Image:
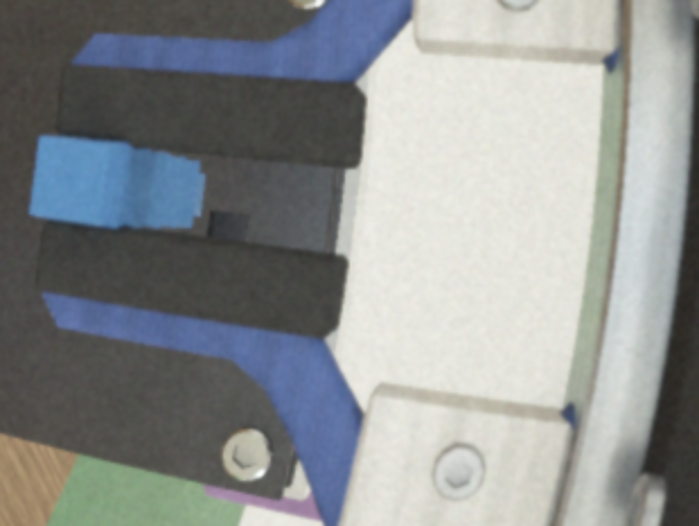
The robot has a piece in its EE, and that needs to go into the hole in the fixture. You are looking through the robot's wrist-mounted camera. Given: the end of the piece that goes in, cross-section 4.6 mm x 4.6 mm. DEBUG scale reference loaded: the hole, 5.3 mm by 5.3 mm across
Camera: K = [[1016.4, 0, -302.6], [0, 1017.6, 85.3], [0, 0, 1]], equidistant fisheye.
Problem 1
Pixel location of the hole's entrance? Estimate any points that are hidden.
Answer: (226, 233)

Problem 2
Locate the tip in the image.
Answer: (184, 193)

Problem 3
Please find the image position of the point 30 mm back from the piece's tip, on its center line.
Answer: (93, 182)

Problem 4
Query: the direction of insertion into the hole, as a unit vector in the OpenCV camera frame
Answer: [0.68, 0.12, 0.73]

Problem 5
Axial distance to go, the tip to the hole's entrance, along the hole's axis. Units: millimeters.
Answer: Unclear when looking along the axis: roughly 12 to 27 mm. A look from the side would help.

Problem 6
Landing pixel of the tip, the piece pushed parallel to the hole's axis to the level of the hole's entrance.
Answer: (219, 197)

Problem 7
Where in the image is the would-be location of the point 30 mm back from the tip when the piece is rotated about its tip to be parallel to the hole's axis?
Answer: (93, 182)

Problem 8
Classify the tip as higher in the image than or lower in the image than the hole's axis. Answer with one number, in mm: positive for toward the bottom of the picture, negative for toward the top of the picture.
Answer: -4.7

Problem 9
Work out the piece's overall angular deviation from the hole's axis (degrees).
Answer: 0°
